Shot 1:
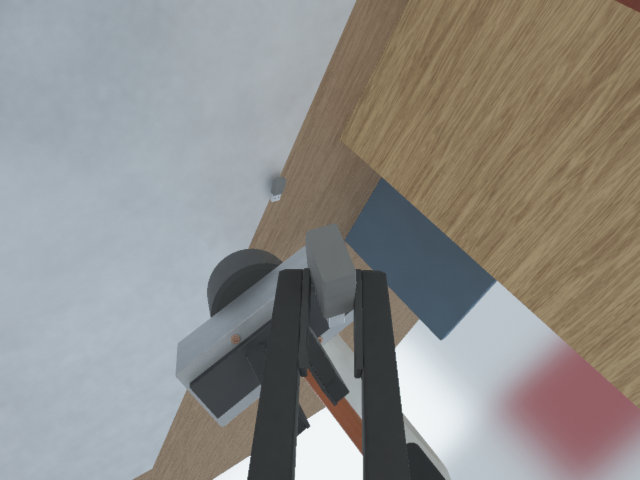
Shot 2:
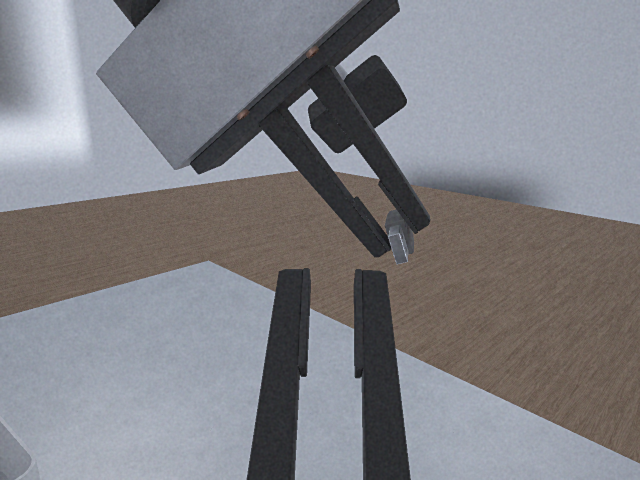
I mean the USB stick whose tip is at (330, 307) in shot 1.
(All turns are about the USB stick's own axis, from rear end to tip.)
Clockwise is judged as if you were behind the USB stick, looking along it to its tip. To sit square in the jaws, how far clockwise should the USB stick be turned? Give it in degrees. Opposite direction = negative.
20
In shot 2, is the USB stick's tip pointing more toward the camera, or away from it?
toward
